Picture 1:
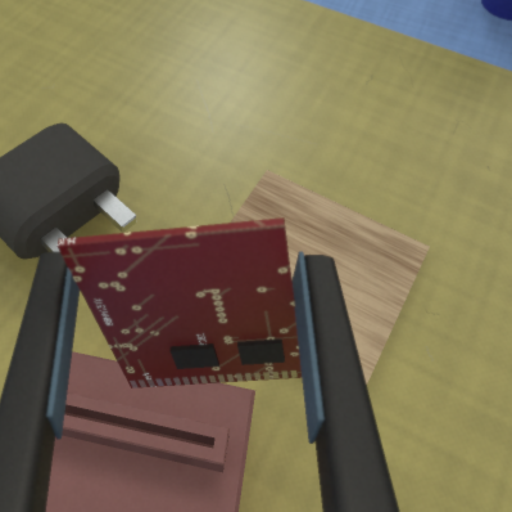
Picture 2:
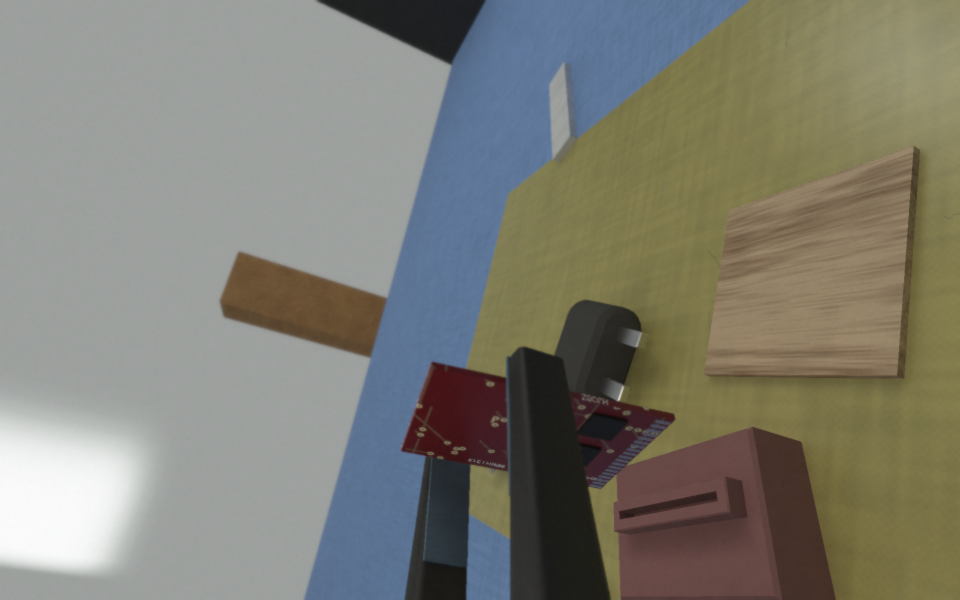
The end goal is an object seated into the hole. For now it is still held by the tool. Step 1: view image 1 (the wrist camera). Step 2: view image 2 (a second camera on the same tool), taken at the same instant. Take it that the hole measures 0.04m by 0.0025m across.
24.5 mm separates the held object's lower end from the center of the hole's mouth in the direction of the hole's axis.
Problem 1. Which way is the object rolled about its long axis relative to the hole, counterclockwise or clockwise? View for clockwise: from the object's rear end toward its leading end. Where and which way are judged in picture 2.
counterclockwise
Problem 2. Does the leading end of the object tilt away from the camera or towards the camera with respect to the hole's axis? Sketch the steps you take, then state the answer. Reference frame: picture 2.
If it were straight, the object would be seen about 52° from end-on
It's seen about 63° from end-on
Its rear end leans 63 - 52 = 11° away from the camera, so its leading end points towards the camera
Final answer: towards
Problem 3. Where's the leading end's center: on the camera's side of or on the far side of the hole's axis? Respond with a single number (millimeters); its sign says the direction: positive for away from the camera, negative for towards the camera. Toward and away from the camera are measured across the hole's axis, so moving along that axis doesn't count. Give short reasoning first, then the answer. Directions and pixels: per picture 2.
Picture 2: leading end at (634, 455), hole at (663, 506)
Picture 1: leading end at (216, 379), hole at (135, 425)
Let g be the gap along the axis, d the offset away from picture 2's camera, and s the offset downward in picture 2
s ≈ -11.2 mm
In picture 2 it looks 7.9 mm out along the axis: 0.76 g + 0.65 d + 0.03 s = 7.9
In picture 1 it looks 19.2 mm across the axis (right is positive): -0.75 d - 0.66 s = 19.2
Solving: g = 24.3 mm, d = -15.7 mm
Final answer: -15.7
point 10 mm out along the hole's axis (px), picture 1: (133, 410)
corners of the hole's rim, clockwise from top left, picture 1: (61, 403), (215, 437), (213, 448), (57, 413)
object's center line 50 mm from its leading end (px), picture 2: (440, 416)
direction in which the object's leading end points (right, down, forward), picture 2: [0.96, 0.23, 0.15]
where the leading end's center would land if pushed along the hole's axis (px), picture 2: (709, 474)
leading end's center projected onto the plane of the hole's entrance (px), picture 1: (212, 418)
